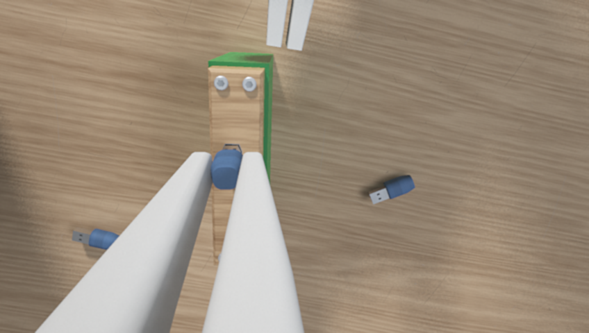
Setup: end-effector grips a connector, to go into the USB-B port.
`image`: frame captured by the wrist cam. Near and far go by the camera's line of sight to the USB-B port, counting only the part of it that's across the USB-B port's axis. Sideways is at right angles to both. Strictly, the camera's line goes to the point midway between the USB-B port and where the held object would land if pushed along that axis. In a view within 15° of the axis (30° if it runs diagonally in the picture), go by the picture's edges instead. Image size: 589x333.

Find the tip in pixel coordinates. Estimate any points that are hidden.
[231, 153]
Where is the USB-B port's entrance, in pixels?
[232, 152]
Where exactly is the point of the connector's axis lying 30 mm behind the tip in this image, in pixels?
[225, 178]
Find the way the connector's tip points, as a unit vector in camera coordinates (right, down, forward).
[-0.08, -0.34, 0.94]
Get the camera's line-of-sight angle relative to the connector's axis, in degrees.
18 degrees
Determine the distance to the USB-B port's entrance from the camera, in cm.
17.4 cm
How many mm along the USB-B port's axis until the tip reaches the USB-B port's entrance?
1.4 mm
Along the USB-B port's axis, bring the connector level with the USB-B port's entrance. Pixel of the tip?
[232, 152]
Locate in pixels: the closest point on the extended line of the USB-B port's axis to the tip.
[231, 153]
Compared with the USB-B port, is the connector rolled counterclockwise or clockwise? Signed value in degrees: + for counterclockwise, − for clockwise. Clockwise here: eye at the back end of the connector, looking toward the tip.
+3
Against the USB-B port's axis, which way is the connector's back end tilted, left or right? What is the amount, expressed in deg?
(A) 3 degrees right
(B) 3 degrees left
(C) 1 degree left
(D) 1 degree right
A
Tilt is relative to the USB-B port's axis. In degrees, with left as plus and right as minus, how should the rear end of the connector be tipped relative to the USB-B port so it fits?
+3°
